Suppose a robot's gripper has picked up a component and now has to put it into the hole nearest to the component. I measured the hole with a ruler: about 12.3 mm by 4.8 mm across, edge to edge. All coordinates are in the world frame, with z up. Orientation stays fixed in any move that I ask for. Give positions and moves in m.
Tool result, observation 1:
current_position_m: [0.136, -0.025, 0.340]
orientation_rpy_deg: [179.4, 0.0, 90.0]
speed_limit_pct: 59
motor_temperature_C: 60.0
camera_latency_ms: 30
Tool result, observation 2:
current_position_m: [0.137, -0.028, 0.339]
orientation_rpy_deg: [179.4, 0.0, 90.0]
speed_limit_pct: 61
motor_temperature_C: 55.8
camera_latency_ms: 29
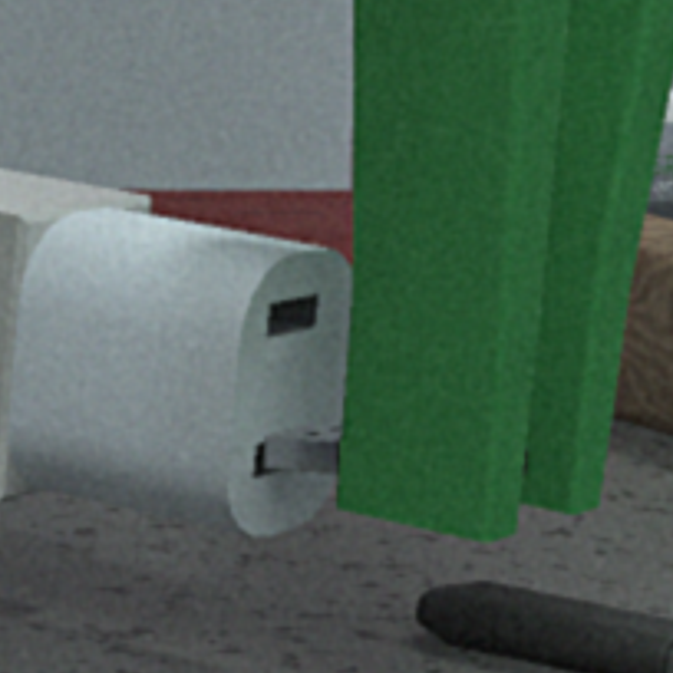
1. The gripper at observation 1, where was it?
[0.136, -0.025, 0.340]

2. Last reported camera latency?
29 ms

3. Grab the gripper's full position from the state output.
[0.137, -0.028, 0.339]
